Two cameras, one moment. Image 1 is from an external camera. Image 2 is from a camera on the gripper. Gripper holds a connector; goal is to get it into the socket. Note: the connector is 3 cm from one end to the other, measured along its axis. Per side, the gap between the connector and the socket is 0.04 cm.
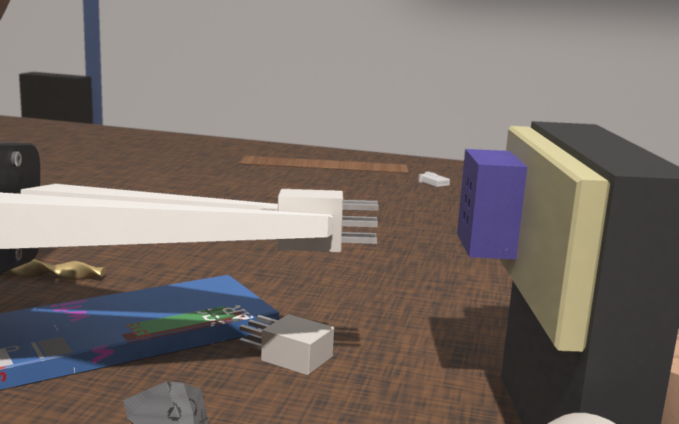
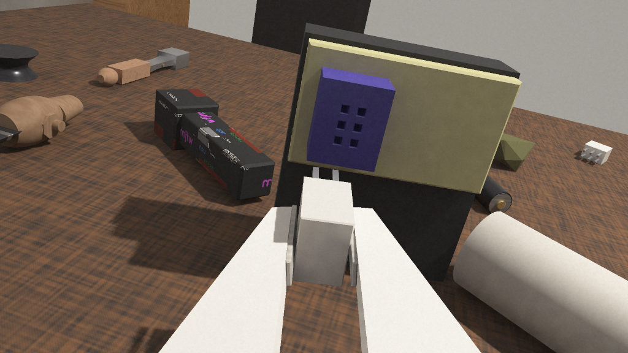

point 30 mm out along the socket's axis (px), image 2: (358, 167)
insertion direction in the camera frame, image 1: [1.00, 0.04, 0.03]
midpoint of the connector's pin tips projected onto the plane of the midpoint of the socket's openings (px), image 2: (320, 151)
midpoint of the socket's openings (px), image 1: (467, 201)

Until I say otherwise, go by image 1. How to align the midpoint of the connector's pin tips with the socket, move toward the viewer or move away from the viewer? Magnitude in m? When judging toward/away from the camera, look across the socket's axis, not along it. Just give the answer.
0.009 m toward
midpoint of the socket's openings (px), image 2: (349, 126)
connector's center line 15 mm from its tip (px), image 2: (322, 217)
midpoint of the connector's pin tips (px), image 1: (377, 222)
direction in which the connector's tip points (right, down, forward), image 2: [0.02, -0.44, 0.90]

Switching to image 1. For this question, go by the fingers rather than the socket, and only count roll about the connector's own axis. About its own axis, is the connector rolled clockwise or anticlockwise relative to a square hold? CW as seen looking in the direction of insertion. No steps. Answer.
clockwise
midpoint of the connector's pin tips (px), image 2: (322, 188)
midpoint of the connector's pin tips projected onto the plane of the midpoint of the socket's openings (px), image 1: (460, 225)
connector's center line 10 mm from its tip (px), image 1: (344, 221)
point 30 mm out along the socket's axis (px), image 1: (364, 196)

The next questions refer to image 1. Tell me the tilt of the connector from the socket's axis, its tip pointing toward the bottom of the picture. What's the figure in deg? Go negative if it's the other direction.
-1

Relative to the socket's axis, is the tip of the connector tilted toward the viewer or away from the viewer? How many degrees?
1° toward

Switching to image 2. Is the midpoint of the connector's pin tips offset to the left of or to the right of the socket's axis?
left

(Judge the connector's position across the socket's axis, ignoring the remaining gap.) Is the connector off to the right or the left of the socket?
It's off to the left.
